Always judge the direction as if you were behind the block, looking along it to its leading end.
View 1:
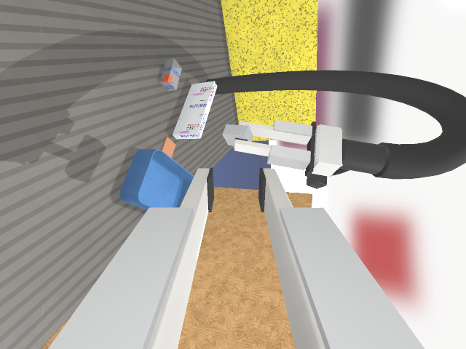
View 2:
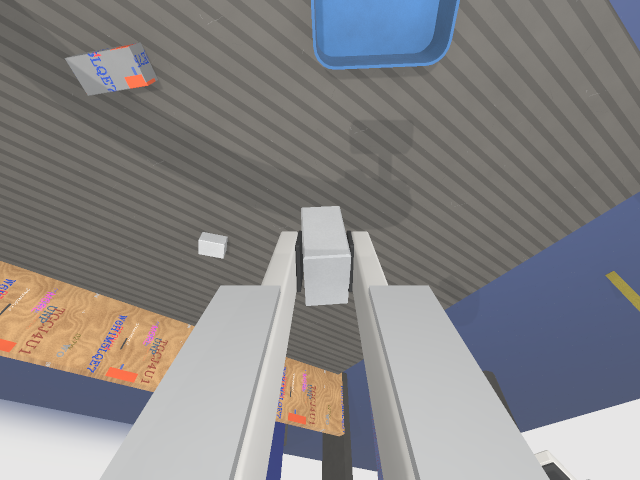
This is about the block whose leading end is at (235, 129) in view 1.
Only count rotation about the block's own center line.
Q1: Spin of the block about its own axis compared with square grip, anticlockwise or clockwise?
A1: anticlockwise
